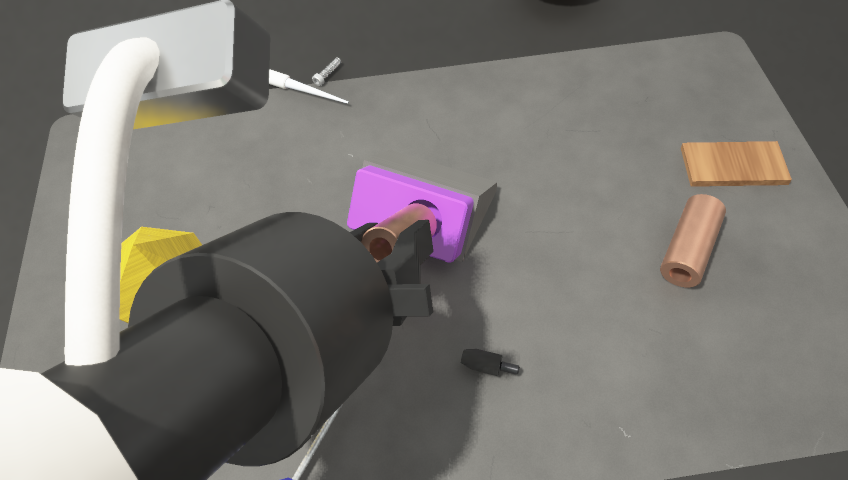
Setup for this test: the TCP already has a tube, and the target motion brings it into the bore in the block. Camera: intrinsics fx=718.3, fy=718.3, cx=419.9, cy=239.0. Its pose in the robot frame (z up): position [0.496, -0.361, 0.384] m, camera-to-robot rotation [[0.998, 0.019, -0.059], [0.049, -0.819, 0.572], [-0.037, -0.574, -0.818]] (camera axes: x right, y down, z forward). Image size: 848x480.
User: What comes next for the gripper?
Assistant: It's lined up and straight, so guide it straight in.
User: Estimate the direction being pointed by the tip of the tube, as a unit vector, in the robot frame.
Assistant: [0.29, 0.75, -0.60]
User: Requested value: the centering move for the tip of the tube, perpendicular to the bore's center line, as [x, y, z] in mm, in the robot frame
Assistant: [0.0, 0.0, 0.0]
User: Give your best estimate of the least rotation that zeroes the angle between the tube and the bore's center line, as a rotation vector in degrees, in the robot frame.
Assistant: [0, 0, 0]
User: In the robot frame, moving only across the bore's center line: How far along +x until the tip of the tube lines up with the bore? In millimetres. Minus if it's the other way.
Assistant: 0
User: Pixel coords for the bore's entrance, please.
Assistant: [422, 219]
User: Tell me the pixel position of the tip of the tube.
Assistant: [417, 223]
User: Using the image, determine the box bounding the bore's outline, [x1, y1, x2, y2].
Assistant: [403, 199, 441, 239]
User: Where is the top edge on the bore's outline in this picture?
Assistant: [422, 199]
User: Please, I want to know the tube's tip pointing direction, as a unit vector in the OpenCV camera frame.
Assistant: [0.34, -0.27, 0.90]
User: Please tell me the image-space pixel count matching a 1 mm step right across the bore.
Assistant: 1.5
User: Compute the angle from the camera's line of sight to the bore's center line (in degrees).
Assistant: 25
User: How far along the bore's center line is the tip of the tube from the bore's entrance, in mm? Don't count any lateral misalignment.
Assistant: 9 mm
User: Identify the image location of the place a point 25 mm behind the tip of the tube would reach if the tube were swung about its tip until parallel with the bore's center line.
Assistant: [402, 233]
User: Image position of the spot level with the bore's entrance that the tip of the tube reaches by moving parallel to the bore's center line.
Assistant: [422, 219]
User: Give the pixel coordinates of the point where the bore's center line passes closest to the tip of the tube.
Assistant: [417, 223]
